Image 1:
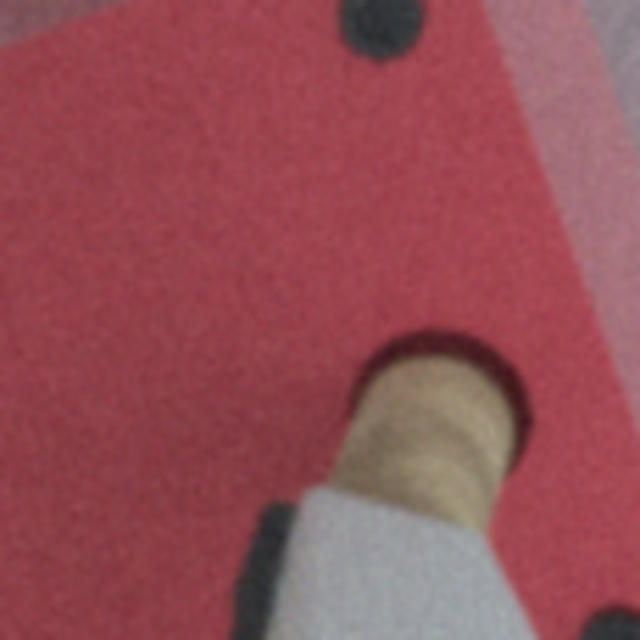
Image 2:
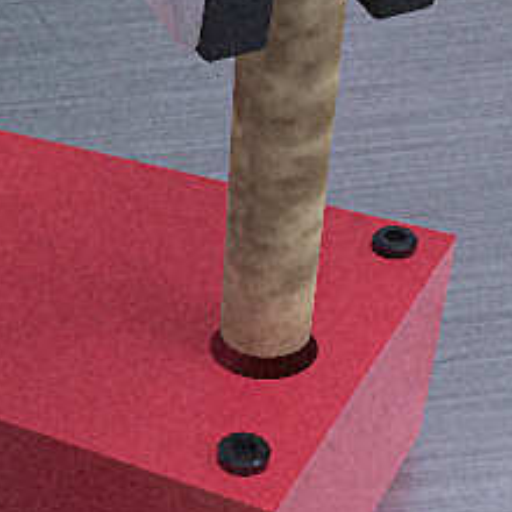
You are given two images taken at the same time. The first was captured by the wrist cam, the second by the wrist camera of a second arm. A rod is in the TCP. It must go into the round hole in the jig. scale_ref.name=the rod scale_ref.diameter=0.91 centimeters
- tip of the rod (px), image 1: (435, 430)
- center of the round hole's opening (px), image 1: (440, 415)
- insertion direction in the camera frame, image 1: [0.23, -0.44, 0.87]
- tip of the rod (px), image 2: (264, 330)
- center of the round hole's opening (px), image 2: (263, 346)
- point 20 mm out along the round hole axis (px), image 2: (277, 173)
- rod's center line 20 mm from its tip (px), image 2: (279, 153)
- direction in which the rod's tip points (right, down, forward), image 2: [0.07, 0.74, 0.67]
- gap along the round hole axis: 2 mm
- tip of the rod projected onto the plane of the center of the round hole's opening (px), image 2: (263, 346)
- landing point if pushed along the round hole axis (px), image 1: (440, 415)
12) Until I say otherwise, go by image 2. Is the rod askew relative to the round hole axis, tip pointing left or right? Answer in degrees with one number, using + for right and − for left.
0
